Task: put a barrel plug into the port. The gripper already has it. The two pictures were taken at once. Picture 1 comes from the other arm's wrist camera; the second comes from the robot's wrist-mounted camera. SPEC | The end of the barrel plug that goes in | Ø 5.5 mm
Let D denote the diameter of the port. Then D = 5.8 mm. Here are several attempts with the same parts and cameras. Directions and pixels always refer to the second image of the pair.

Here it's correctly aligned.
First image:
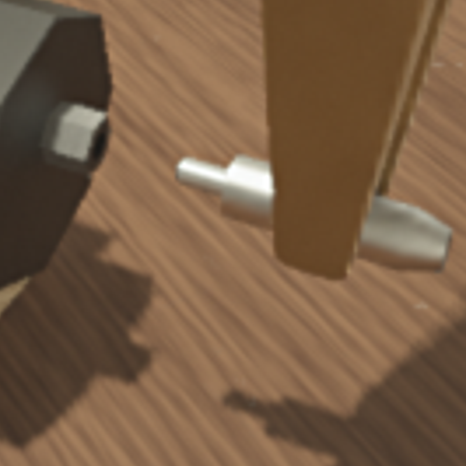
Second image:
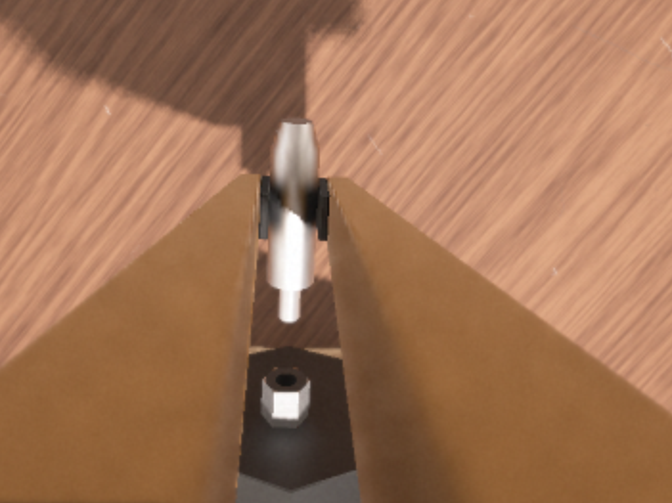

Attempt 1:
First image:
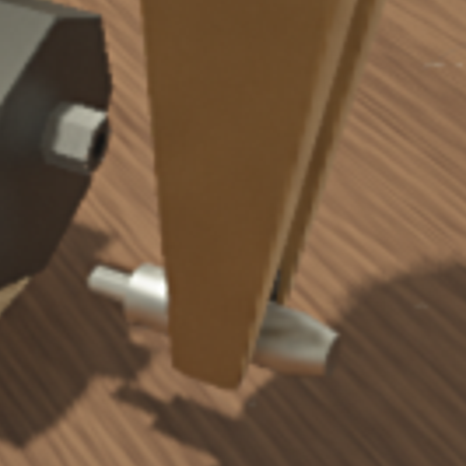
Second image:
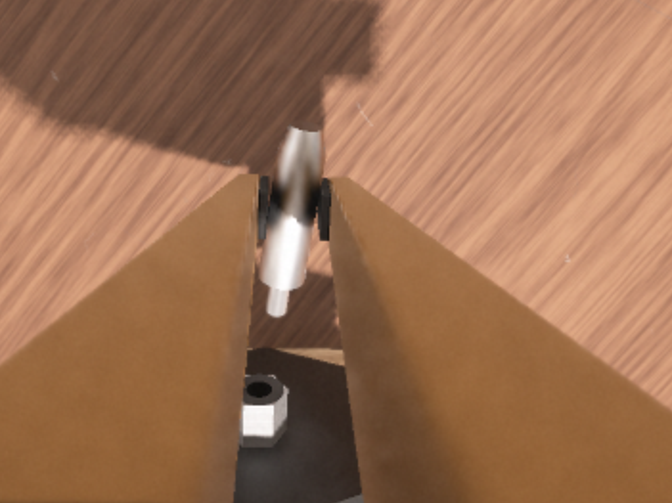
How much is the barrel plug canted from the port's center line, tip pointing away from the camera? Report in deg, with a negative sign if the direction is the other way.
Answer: +6

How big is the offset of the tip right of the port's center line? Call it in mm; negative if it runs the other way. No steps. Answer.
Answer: +3
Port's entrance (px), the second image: (259, 389)

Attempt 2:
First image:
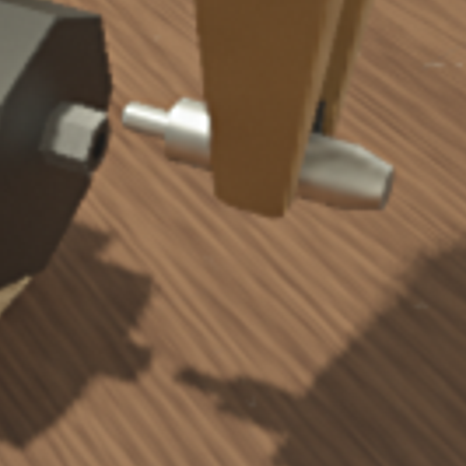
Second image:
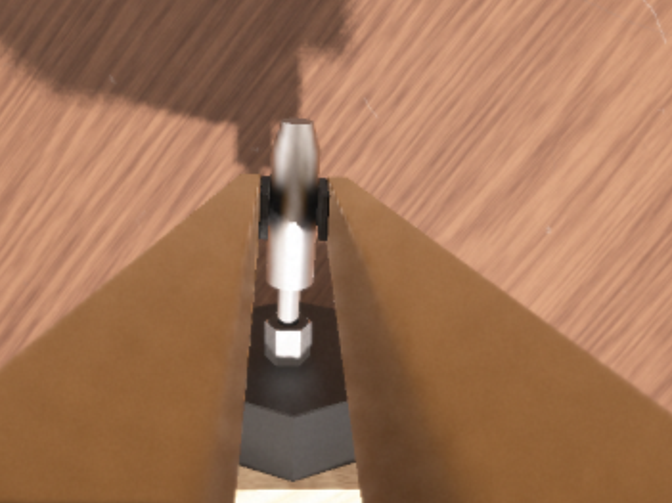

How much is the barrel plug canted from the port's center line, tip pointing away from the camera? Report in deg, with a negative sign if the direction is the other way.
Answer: +2

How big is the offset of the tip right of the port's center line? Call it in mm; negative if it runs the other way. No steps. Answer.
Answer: 0
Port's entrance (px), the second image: (288, 321)

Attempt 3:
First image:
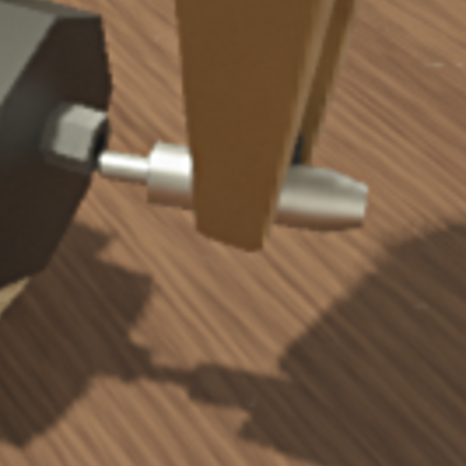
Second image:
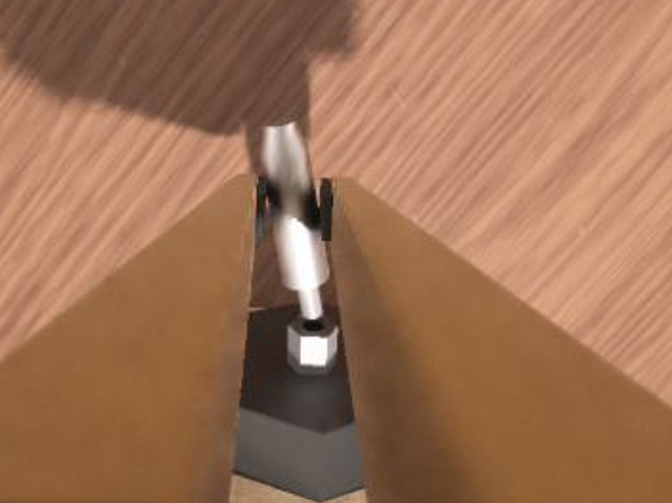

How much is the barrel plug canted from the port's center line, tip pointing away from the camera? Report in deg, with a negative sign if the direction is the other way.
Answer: +2

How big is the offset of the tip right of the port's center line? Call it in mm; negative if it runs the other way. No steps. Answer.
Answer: 0
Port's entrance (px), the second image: (313, 326)

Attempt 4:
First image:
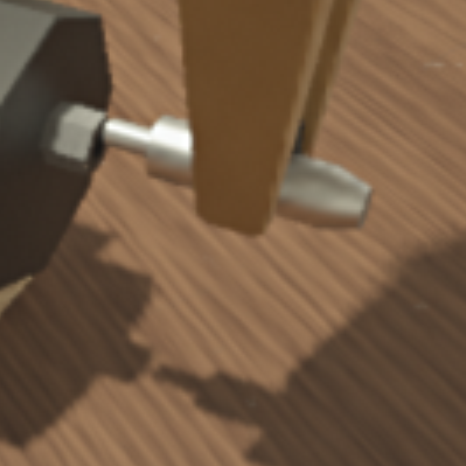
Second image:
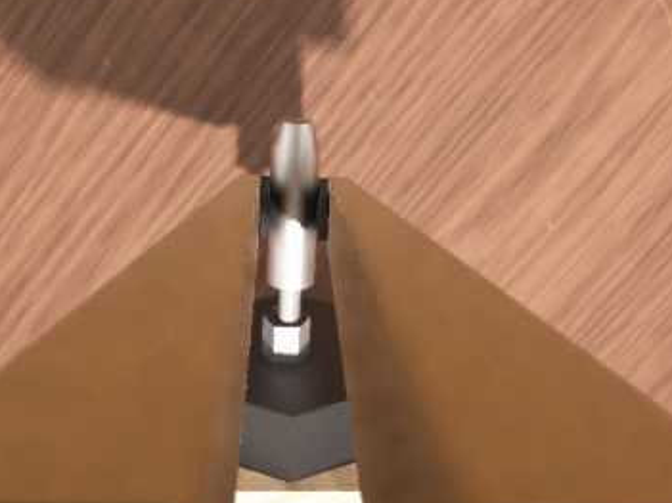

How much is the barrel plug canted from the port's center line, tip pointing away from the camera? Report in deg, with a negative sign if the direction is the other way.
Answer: 0

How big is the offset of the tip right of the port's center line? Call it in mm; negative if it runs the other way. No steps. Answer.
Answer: +1
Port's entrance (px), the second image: (286, 316)

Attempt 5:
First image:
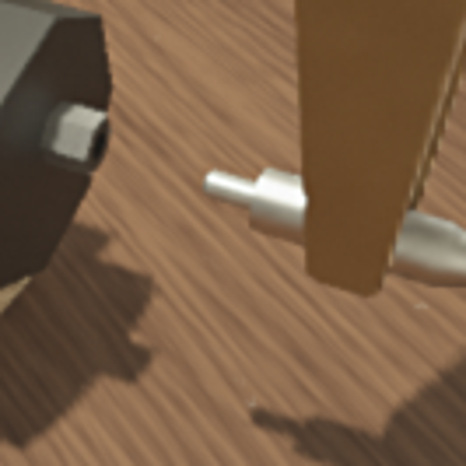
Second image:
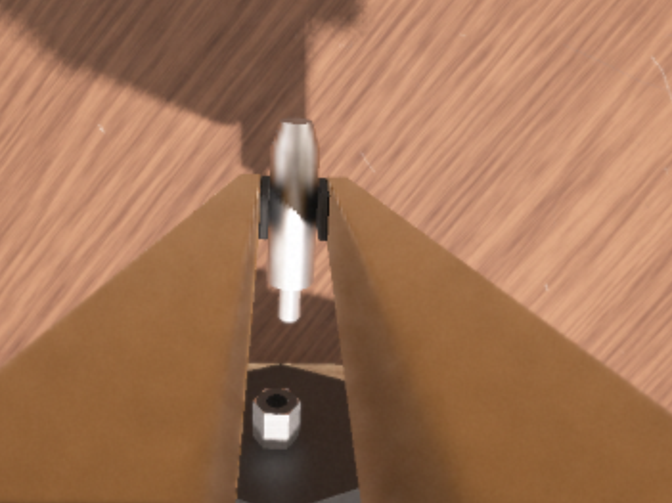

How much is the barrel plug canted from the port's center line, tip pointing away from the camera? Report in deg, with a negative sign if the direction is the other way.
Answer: 0

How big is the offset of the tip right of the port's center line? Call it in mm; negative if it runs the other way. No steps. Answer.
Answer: +2
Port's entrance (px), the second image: (276, 401)
